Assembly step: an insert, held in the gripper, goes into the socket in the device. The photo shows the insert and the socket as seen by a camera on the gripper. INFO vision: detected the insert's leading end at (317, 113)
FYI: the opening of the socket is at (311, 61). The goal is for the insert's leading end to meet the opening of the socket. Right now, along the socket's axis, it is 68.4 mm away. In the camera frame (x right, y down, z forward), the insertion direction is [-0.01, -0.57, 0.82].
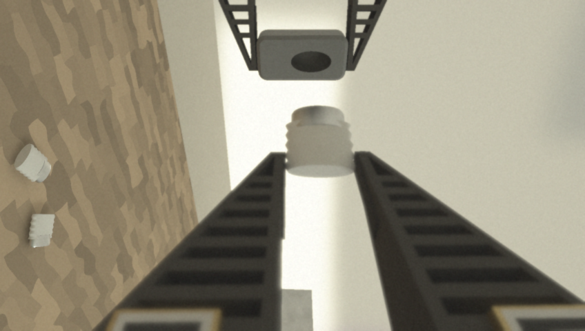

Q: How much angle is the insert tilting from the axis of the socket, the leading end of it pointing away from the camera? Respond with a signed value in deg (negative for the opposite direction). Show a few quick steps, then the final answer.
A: Leading end at (317, 113)
20 mm back along its center line: (319, 154)
If it were straight, that would be at (321, 139)
The difference has a component of 16.8 px farther from the camera
At about 2.4 px/mm, that's 16.8 / 2.4 = 7.0 mm
Its back end leans asin(7.0 / 20) = 20° that way, so its leading end points closer to the camera
So: -20
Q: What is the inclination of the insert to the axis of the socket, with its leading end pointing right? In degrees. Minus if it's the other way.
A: 5
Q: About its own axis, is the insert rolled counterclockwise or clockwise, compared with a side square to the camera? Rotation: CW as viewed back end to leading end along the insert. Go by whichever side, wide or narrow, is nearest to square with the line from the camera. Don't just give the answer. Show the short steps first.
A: Across its leading end, its midline runs from (293, 113) to (341, 113)
Square to the camera, that would run from (293, 115) to (342, 112)
So it's rolled about 6° clockwise
So: clockwise
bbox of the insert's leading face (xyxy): [293, 105, 342, 121]
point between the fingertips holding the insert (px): (319, 159)
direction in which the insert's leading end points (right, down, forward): [0.00, -0.83, 0.56]
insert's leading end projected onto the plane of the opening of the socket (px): (308, 60)
